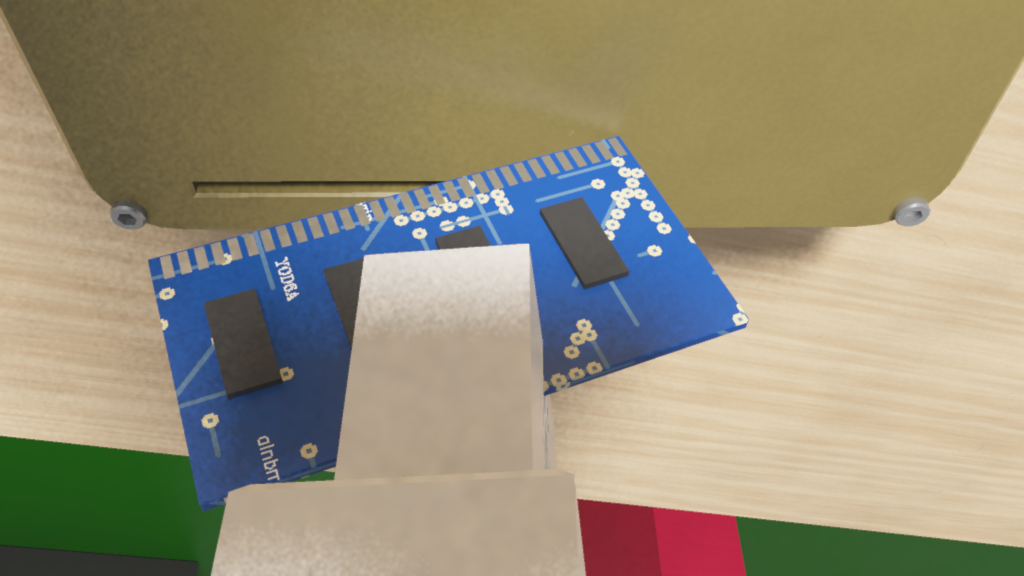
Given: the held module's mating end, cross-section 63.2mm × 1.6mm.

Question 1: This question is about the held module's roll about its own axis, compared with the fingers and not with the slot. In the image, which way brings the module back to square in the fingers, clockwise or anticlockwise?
anticlockwise

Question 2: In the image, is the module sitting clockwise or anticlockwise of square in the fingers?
clockwise

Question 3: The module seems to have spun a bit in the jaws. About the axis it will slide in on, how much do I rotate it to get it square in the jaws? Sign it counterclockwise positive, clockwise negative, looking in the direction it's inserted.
7°

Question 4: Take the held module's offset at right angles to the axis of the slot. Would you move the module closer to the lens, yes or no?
No

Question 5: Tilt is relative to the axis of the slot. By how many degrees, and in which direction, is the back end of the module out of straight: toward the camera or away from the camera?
4°, toward the camera

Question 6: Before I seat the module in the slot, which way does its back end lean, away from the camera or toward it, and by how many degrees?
Toward the camera, by 4 degrees.

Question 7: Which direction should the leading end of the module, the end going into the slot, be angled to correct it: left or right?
right

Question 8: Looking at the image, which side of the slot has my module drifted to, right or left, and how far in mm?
Left, 1.9 mm

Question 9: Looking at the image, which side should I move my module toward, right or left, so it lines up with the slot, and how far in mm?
Right, 1.9 mm
